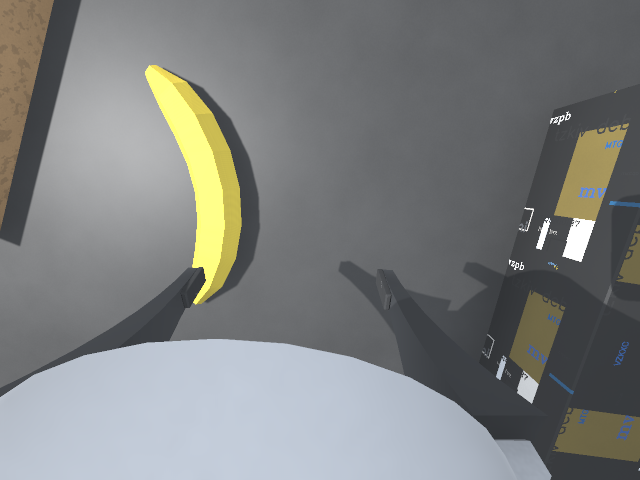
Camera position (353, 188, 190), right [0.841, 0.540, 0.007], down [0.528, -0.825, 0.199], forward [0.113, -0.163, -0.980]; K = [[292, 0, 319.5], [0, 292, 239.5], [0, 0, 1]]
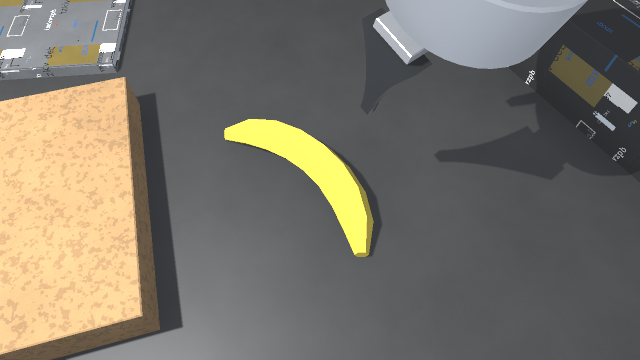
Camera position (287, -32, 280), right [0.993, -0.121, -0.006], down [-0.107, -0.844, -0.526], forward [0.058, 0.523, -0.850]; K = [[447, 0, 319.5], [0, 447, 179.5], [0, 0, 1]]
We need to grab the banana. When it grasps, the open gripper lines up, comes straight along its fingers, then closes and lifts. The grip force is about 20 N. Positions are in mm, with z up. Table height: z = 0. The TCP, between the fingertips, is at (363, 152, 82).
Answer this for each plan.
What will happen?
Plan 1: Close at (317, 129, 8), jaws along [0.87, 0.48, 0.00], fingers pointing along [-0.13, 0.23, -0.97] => It's held firmly, and lifts cleanly.
